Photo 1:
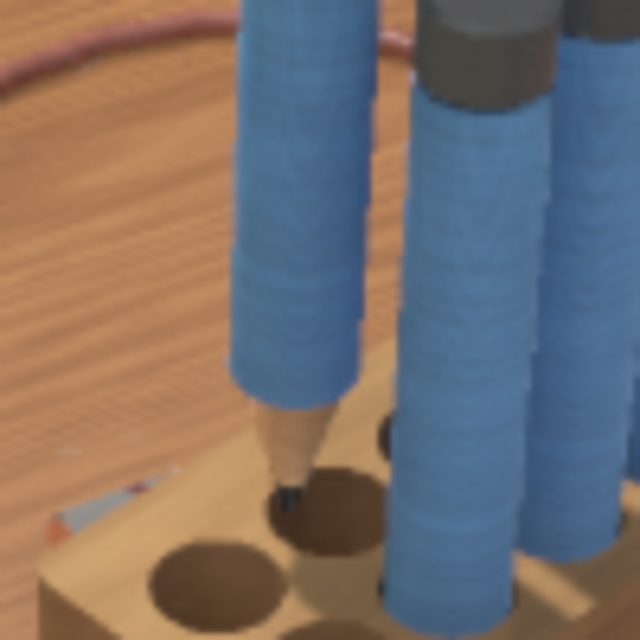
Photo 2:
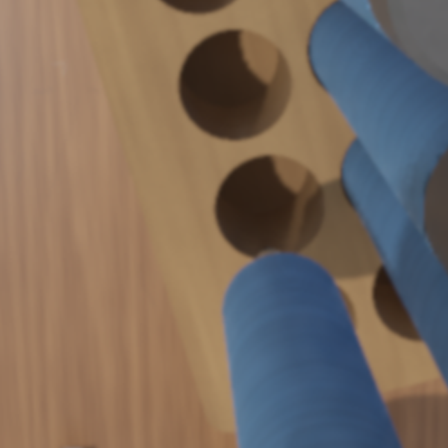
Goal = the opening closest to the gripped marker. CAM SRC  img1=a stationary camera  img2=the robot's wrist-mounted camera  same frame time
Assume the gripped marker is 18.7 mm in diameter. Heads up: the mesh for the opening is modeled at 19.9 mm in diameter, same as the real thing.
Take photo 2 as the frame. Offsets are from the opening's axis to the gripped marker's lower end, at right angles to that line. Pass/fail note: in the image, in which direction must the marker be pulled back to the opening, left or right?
Right
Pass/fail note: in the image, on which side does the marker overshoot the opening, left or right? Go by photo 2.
Left
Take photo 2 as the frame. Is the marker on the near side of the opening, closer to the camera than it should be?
No
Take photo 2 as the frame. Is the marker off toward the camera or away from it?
away
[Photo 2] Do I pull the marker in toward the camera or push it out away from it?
Pull it in toward the camera, 6.8 mm.
